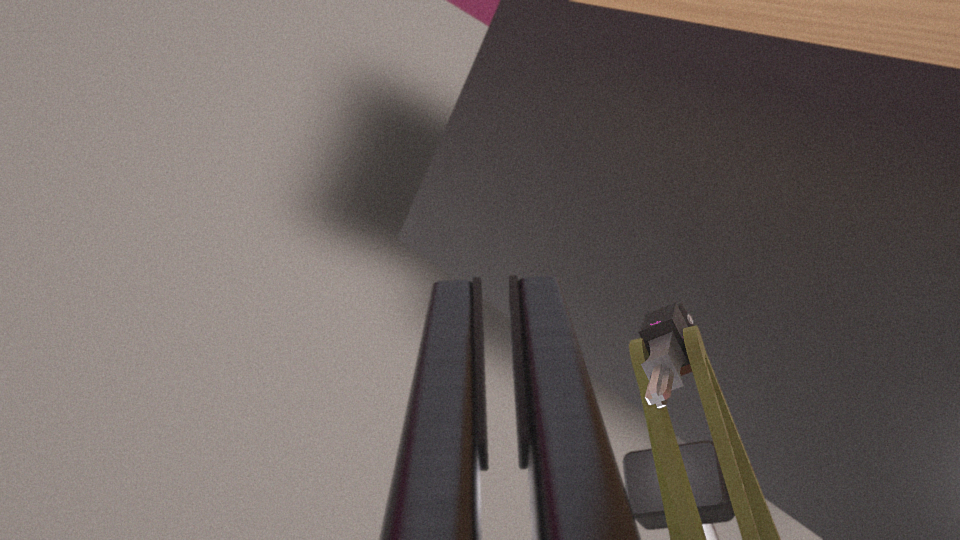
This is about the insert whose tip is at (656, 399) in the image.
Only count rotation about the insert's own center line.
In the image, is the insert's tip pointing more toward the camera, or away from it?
toward
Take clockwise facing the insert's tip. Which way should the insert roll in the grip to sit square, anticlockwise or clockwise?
clockwise
